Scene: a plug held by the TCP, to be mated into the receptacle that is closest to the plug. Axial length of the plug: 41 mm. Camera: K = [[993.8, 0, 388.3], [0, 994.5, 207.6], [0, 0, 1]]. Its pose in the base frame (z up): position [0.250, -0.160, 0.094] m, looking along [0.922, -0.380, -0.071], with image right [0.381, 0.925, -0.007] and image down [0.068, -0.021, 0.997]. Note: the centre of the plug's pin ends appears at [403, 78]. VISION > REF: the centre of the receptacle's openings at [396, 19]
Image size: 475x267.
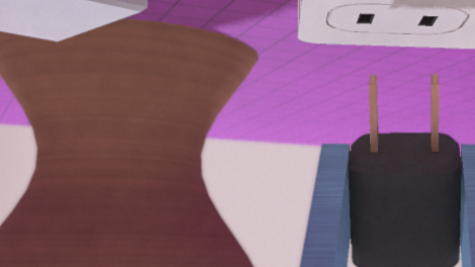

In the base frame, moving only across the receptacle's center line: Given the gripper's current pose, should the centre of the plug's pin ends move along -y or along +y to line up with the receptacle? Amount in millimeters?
-y, 0.5 mm
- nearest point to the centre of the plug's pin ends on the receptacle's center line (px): [396, 76]
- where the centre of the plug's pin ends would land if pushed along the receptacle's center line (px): [404, 23]
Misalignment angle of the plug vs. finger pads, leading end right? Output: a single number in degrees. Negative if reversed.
-0.6
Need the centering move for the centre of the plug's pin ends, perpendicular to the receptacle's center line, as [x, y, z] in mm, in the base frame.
[-2.8, -0.5, 0.0]
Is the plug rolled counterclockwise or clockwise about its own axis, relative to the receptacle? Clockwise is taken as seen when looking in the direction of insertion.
counterclockwise
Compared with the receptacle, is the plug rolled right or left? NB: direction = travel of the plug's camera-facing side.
left
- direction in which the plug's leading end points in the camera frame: [-0.02, -0.90, -0.43]
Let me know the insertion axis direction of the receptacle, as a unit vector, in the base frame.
[0.00, 0.00, -1.00]
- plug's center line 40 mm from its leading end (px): [405, 251]
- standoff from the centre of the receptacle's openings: 11.5 mm
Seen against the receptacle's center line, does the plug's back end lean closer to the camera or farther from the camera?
farther
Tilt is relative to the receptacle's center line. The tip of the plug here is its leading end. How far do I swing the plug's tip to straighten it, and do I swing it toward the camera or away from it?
29.8°, away from the camera
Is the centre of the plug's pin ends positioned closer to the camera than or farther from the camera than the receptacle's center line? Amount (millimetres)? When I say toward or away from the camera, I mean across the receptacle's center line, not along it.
farther, 2.4 mm
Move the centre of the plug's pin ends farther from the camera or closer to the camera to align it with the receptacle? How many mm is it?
closer, 2.4 mm
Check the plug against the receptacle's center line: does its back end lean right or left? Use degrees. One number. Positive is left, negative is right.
-1.0
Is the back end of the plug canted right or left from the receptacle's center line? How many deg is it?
right, 1.0 deg
